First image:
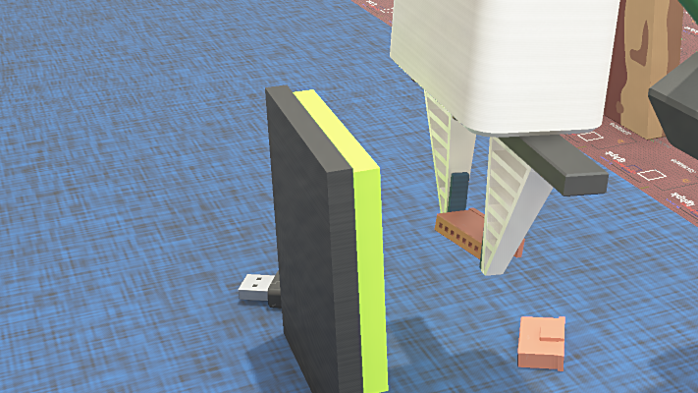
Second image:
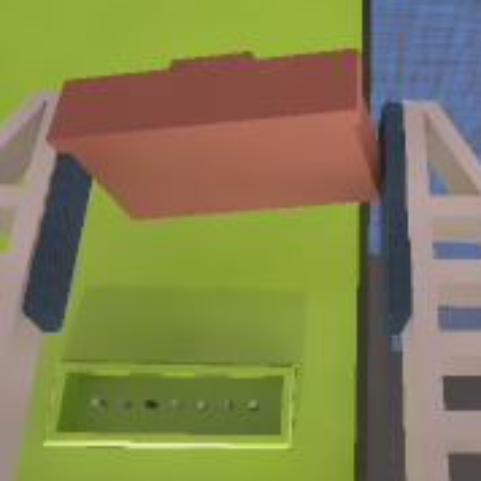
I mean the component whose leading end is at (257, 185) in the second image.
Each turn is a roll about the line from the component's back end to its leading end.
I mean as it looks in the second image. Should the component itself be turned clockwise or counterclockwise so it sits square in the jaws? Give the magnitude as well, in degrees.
2° counterclockwise

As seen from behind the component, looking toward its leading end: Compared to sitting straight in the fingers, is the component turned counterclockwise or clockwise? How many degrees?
2° clockwise

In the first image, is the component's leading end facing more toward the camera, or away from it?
toward
